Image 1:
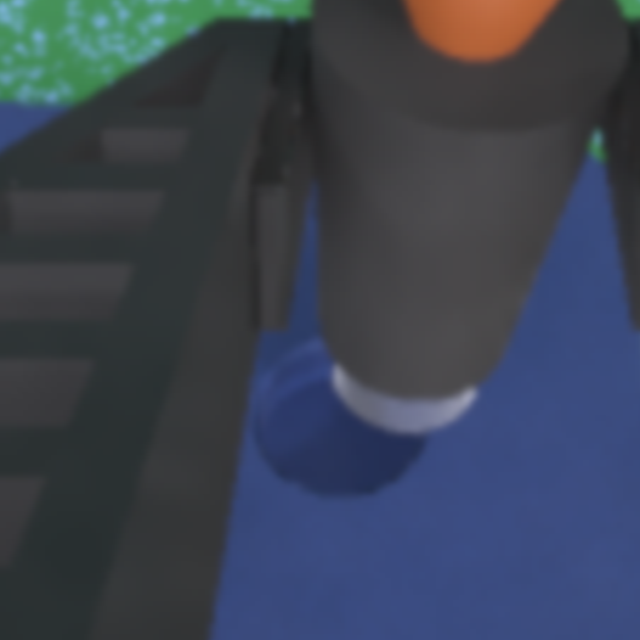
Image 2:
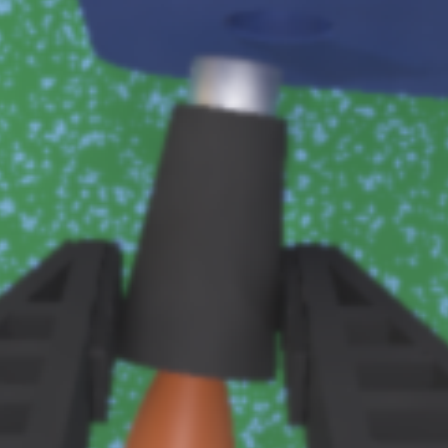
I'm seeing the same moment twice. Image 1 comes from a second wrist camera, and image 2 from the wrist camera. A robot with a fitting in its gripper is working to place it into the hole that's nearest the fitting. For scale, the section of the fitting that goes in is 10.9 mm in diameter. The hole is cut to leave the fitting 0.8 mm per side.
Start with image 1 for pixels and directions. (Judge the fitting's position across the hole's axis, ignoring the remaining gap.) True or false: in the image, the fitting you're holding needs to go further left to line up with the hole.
True
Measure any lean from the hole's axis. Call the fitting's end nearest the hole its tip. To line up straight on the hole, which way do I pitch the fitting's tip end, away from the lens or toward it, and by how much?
Away from the lens, 9°
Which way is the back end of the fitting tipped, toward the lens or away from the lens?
Away from the lens
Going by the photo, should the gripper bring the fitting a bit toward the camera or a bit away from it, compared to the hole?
A bit toward the camera, 1 mm.
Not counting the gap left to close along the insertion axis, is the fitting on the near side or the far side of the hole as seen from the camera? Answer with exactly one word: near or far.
far
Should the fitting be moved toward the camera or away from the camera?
toward the camera
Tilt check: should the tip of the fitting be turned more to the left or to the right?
right
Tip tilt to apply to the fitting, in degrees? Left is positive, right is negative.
-4°
